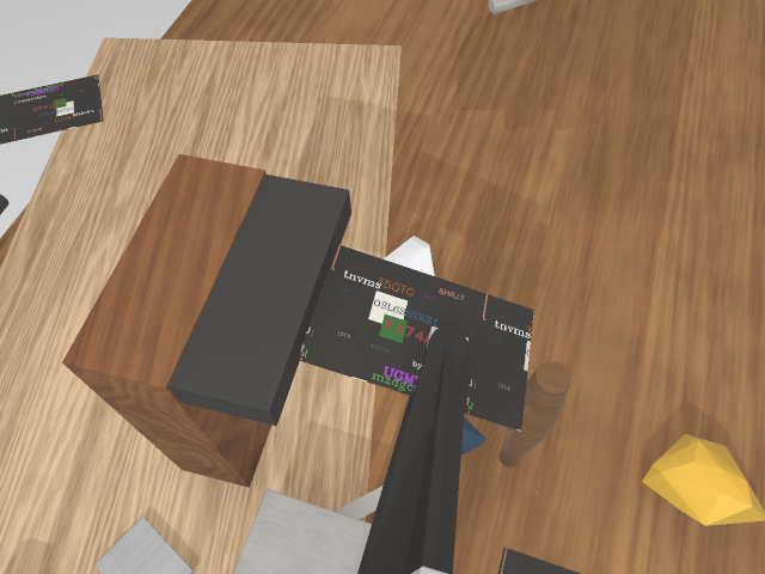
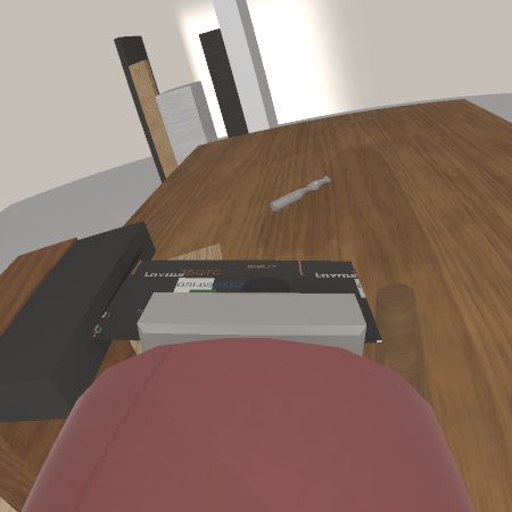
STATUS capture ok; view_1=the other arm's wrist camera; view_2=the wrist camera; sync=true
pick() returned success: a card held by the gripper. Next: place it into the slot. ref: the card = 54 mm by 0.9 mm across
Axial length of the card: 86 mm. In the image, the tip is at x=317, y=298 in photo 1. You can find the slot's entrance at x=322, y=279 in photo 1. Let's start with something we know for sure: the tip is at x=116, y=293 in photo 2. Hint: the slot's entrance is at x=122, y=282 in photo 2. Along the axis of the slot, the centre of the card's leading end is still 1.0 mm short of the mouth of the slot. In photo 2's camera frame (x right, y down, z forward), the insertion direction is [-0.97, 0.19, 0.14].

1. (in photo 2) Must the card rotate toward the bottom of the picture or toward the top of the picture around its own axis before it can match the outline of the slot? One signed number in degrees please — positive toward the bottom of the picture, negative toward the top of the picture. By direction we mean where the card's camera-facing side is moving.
4.6
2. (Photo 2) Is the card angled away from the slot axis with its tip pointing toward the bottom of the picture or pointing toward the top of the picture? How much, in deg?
Up, 12.2°
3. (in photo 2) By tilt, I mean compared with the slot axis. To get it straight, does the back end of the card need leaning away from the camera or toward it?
Toward the camera
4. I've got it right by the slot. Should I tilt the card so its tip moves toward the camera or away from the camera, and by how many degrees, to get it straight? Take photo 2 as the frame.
Tip away from the camera, 7.0°
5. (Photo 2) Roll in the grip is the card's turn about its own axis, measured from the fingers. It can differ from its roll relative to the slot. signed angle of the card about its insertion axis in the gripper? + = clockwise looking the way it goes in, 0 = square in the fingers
-2.3°
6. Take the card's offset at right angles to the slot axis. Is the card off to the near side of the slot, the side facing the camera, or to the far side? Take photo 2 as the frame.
near
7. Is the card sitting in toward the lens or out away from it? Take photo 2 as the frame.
in
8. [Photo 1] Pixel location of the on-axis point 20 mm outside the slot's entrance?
x=372, y=289
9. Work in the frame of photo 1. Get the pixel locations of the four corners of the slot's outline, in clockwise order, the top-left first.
x=342, y=221, x=342, y=225, x=300, y=342, x=300, y=339
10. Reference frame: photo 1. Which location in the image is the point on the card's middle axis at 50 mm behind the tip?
x=441, y=338
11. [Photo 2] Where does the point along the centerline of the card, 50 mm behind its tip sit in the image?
x=259, y=294
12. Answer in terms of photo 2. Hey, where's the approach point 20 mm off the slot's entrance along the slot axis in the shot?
x=171, y=270
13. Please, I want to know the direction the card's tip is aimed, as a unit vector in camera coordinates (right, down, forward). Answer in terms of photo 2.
[-1.00, -0.01, 0.00]
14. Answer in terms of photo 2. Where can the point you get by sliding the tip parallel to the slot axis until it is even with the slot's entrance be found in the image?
x=114, y=294
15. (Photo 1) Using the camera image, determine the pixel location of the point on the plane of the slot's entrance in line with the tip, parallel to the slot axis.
x=315, y=297
